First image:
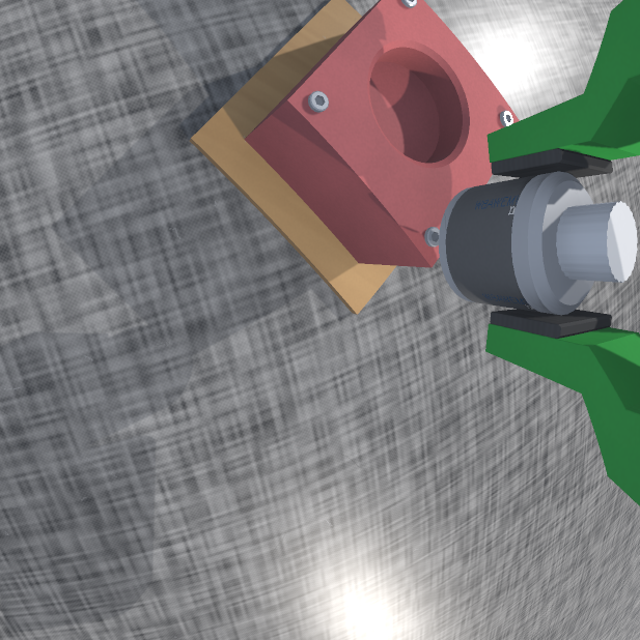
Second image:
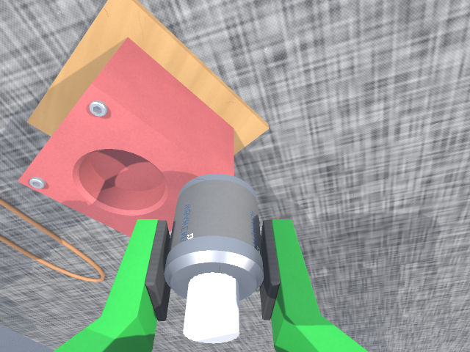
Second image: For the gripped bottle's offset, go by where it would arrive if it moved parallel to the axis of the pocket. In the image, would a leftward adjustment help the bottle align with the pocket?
Yes
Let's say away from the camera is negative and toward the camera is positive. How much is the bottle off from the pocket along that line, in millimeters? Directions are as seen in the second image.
+15 mm
